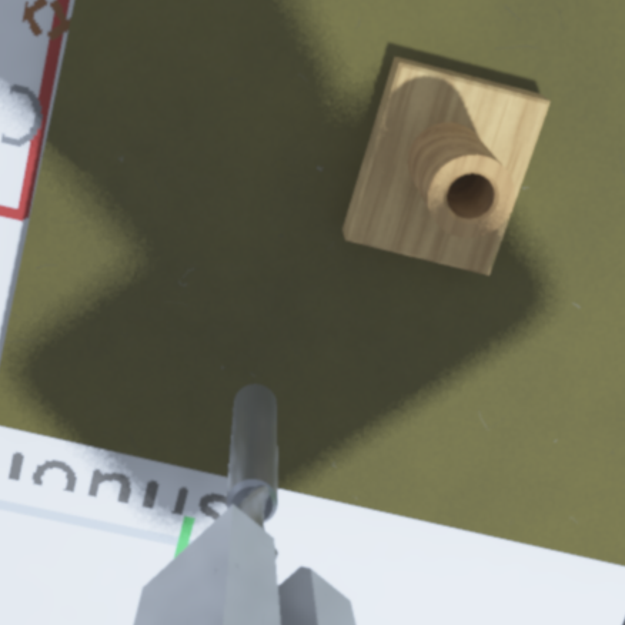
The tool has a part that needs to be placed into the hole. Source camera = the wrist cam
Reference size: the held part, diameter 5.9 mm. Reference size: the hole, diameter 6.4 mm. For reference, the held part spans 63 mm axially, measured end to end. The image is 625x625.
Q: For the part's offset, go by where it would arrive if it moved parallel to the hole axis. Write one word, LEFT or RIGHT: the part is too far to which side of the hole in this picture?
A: LEFT
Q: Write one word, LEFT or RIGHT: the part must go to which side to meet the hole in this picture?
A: RIGHT
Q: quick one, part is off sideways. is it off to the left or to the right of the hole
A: to the left
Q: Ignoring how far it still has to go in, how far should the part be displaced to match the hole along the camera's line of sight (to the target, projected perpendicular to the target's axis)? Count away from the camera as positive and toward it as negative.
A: -20.9 mm
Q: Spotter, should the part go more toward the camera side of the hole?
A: Yes
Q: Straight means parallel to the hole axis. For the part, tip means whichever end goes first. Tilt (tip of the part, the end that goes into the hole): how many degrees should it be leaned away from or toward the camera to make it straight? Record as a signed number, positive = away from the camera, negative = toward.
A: -4°
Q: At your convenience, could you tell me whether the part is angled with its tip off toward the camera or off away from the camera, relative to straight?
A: Away
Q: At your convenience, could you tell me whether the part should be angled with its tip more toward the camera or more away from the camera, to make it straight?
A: Toward
